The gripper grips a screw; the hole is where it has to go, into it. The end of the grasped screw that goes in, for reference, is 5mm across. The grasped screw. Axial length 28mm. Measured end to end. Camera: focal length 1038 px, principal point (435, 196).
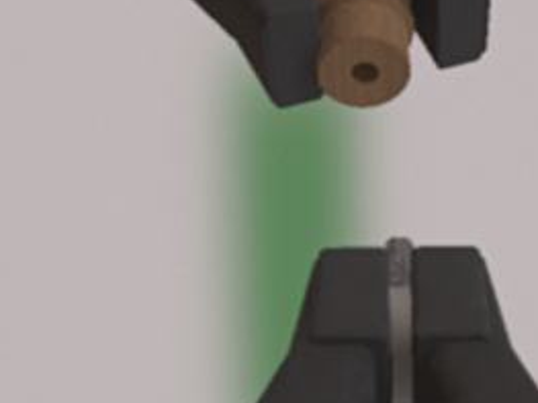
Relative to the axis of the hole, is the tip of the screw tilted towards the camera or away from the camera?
away
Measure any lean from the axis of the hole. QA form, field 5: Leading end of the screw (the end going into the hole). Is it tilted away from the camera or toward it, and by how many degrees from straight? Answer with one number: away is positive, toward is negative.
3°
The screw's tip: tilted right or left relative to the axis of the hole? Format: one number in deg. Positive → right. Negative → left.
3
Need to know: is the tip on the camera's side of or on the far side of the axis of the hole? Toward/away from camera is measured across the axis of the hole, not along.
camera's side
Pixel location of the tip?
(399, 245)
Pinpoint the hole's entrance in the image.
(364, 74)
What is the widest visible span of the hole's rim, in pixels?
27
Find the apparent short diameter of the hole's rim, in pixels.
21
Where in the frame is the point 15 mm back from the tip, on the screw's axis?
(400, 317)
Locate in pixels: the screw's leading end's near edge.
(398, 234)
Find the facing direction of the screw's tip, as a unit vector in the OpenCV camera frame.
[-0.03, -0.70, 0.72]
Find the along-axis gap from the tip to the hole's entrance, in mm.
47.7
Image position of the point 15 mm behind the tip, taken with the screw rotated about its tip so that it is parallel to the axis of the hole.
(405, 319)
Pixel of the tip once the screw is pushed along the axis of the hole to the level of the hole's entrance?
(383, 57)
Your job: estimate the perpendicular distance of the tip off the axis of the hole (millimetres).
5.5
